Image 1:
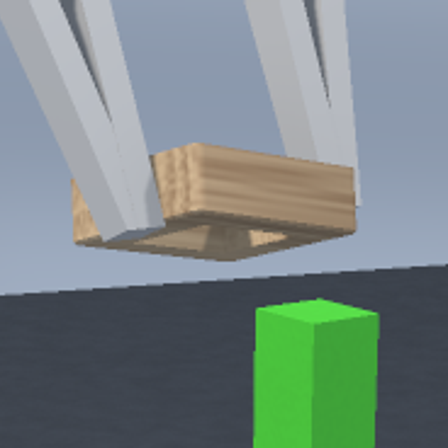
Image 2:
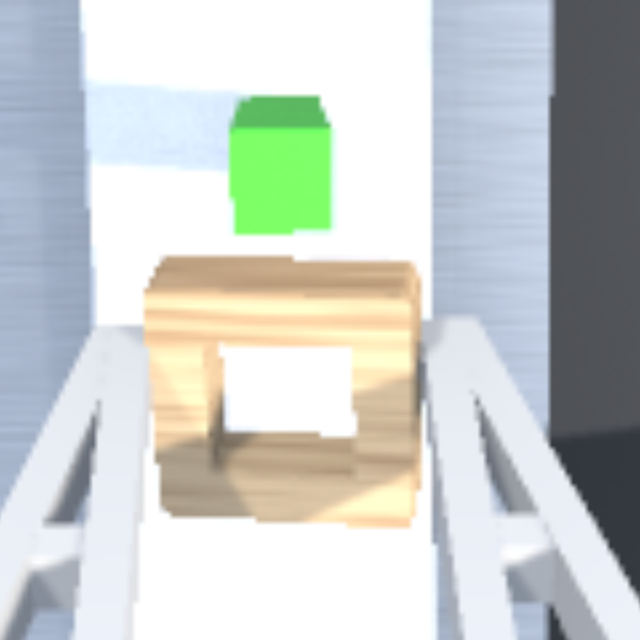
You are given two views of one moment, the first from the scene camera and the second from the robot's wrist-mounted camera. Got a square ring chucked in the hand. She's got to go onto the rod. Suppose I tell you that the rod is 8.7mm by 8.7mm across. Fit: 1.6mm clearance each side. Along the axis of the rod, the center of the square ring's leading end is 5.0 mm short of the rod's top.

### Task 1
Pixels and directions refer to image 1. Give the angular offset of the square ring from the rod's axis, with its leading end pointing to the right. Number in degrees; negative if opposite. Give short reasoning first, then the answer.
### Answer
Leading end at (215,239)
10 mm back along its center line: (211,143)
If it were straight, that would be at (216,141)
The difference has a component of 5.6 px to the left
At about 9.81 px/mm, that's 5.6 / 9.81 = 0.6 mm
Its back end leans asin(0.6 / 10) = 3° that way, so its leading end points to the right
So: 3
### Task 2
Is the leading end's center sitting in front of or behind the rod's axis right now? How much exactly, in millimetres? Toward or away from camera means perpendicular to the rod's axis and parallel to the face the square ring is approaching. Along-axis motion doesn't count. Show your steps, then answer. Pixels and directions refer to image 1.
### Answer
Leading end at (215,239), rod at (317,311)
Gap along the axis ≈ 5.0 mm
Pushed straight on, it lands at (215,286)
Its miss has a component of 21.6 px away from the viewer
Scale that way ≈ 1.94 px/mm
Offset = 21.6 / 1.94 = 11.1 mm
So: 11.1 mm behind
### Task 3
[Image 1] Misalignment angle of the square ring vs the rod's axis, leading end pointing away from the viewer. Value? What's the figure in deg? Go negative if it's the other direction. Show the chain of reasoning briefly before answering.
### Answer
If it were straight, the square ring would be seen about 80° from end-on
It's seen about 100° from end-on
Its back end leans 100 - 80 = 20° away from the viewer, so its leading end points toward the viewer
So: -20
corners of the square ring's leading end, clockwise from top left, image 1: (69,245), (198,212), (361,233), (229,263)
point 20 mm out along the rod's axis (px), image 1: (322,107)
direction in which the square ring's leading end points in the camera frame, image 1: [0.04, 1.00, -0.01]
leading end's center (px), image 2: (293,371)
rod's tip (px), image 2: (281,182)
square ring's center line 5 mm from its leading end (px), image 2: (283,401)
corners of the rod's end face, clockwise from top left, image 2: (228,132), (332,129), (334,232), (231,234)
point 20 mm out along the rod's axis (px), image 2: (282,211)
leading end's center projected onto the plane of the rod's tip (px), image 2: (292,359)
